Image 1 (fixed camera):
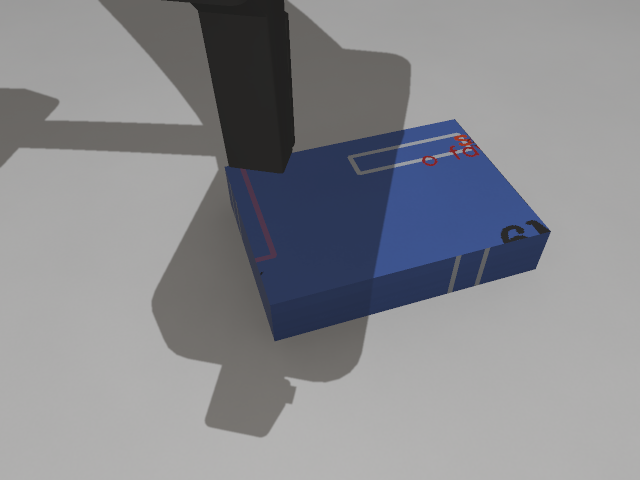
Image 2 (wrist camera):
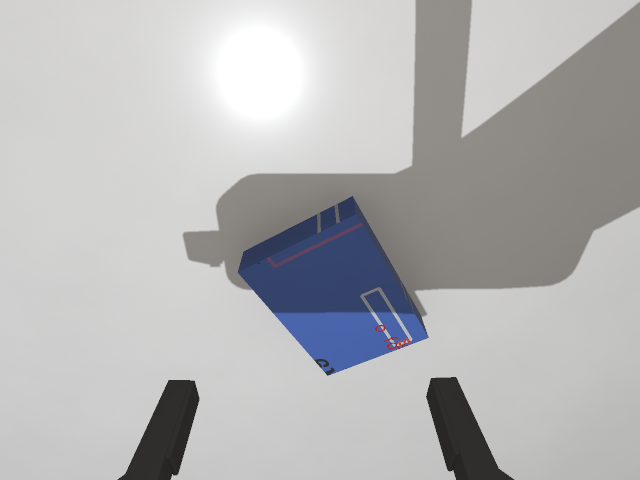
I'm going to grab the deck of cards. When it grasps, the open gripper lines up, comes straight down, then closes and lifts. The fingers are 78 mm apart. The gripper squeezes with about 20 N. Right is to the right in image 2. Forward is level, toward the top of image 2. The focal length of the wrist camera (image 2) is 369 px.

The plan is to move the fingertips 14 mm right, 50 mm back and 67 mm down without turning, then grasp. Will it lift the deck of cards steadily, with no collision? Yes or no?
No
